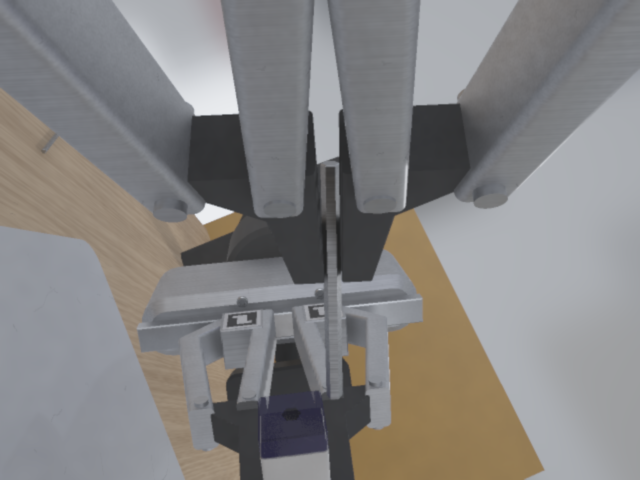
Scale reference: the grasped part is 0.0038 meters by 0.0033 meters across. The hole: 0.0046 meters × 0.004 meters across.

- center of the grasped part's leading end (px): x=334, y=395
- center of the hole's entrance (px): x=290, y=413
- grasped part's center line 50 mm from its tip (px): x=330, y=194
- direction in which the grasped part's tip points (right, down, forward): [0.02, 0.91, 0.42]
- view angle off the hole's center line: 48°
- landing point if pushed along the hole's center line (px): x=335, y=407
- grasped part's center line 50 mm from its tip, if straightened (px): x=323, y=195
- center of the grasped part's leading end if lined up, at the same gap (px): x=289, y=401
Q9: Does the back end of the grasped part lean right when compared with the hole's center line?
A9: yes
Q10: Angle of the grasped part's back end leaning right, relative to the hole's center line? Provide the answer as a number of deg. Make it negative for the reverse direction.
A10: +2
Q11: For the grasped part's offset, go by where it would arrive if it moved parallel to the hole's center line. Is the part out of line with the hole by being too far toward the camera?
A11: No
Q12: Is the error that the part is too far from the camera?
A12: Yes
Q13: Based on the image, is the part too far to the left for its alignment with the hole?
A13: No
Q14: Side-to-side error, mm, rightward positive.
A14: 11 mm
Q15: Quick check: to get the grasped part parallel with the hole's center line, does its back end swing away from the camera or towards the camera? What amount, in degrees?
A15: 0°
